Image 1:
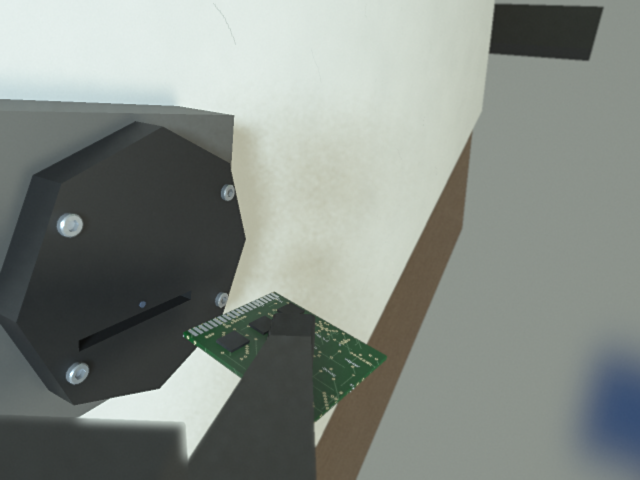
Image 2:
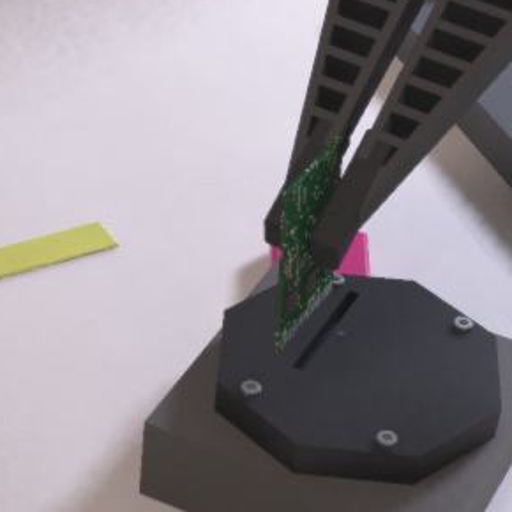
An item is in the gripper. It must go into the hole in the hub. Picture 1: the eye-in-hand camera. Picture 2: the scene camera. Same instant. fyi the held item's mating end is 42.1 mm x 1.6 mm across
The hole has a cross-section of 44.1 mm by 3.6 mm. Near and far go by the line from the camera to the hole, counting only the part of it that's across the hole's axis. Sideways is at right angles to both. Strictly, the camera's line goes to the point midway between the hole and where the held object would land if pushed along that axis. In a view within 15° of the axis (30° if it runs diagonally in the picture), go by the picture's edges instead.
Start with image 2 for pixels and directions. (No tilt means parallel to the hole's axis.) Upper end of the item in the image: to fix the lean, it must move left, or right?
right
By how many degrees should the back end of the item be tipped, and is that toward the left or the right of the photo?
4°, toward the right.
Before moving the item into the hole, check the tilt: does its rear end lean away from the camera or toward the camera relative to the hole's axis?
Away
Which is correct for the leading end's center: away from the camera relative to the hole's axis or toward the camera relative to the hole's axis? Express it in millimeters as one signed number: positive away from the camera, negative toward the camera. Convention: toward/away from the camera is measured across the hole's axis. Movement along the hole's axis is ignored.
-20.8
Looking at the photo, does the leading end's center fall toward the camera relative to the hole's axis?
Yes
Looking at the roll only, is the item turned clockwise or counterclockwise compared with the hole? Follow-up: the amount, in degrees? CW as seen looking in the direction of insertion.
Counterclockwise, 2°
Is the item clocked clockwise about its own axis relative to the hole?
No
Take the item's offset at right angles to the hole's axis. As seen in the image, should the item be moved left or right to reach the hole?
Right
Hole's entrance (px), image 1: [142, 317]
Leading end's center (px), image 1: [233, 311]
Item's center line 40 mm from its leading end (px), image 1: [326, 370]
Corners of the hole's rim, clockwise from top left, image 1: [78, 340], [191, 290], [191, 299], [78, 351]
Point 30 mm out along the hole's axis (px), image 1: [216, 349]
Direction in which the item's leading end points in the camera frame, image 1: [-0.79, -0.37, 0.48]
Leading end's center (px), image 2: [304, 319]
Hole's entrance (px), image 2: [326, 329]
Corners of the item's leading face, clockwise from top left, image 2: [327, 288], [332, 290], [279, 351], [274, 350]
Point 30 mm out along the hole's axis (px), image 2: [338, 250]
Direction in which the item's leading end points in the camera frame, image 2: [0.01, 0.84, 0.54]
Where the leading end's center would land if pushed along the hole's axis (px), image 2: [297, 368]
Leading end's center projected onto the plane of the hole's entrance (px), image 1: [191, 295]
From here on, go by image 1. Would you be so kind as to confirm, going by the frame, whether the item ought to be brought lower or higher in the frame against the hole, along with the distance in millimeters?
Lower, 12.7 mm
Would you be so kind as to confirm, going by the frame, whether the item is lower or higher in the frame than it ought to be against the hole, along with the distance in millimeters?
Higher, 12.7 mm
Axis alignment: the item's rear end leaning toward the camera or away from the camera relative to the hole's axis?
Toward
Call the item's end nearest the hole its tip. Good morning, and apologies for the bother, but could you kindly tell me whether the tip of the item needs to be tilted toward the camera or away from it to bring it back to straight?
Toward
